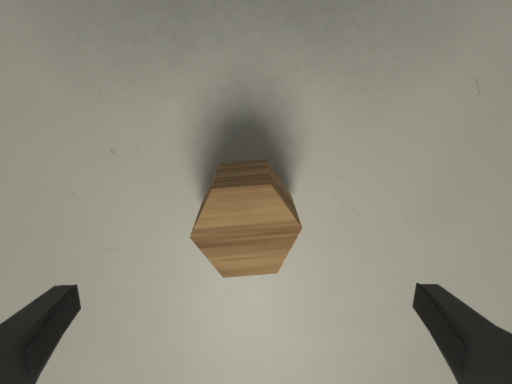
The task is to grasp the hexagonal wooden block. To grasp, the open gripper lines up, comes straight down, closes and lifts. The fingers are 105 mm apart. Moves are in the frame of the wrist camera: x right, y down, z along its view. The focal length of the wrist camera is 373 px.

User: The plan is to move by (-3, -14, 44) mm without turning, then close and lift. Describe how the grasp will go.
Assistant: The fingers miss it, and close on air.

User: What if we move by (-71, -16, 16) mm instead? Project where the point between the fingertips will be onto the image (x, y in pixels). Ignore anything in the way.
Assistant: (50, 237)

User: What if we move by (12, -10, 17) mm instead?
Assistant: (283, 253)
